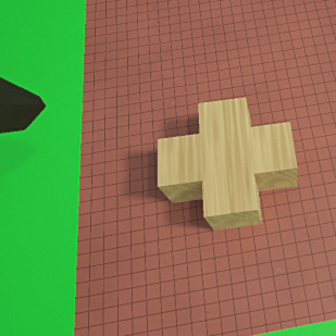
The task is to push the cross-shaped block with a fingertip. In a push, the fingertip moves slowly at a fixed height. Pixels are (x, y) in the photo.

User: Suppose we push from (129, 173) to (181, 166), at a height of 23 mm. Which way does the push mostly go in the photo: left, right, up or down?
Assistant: right

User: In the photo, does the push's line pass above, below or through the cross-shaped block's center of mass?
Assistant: Through it

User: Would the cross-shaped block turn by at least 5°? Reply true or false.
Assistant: false
